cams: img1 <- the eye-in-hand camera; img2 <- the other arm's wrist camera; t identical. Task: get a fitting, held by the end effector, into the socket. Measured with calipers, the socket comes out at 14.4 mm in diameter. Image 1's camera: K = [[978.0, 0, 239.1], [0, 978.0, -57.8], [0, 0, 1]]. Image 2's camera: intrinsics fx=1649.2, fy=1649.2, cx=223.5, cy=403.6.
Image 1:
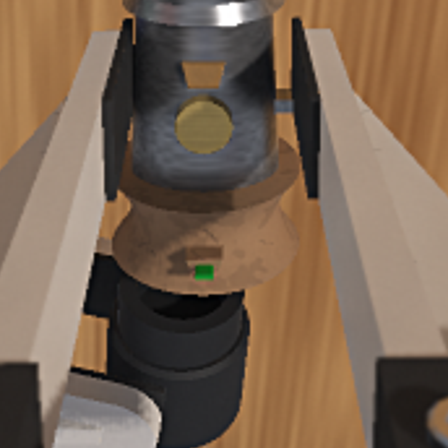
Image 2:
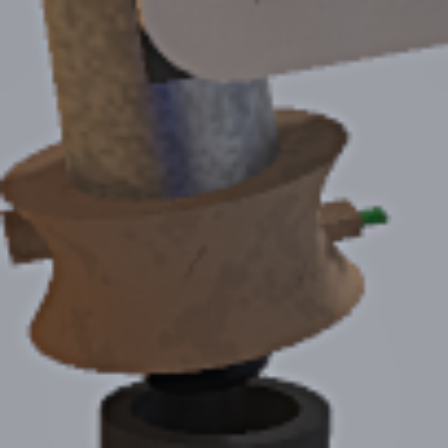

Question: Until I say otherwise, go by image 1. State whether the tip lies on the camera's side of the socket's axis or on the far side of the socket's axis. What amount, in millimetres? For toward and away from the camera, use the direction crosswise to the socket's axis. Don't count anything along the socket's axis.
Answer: 0.3 mm to the far side
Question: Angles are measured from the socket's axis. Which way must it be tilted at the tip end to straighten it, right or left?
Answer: left
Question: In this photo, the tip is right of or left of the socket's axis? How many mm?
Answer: 3.5 mm right
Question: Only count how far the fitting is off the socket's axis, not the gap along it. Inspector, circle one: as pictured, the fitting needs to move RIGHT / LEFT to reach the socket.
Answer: Left
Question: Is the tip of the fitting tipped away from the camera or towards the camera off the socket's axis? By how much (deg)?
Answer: 10 deg towards
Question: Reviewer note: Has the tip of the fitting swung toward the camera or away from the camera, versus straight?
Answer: The tip has swung 10° toward the camera.
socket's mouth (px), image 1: [182, 284]
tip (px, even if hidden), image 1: [206, 272]
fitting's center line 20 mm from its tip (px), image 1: [205, 155]
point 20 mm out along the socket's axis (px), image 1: [190, 180]
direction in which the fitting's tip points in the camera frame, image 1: [0.00, 0.97, 0.26]
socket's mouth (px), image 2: [215, 406]
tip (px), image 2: [206, 367]
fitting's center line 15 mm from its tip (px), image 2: [180, 202]
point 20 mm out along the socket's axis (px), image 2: [217, 171]
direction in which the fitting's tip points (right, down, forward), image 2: [0.14, 0.90, 0.42]
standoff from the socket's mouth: 2.4 mm
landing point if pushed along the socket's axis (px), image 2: [206, 394]
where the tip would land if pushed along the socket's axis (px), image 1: [204, 284]
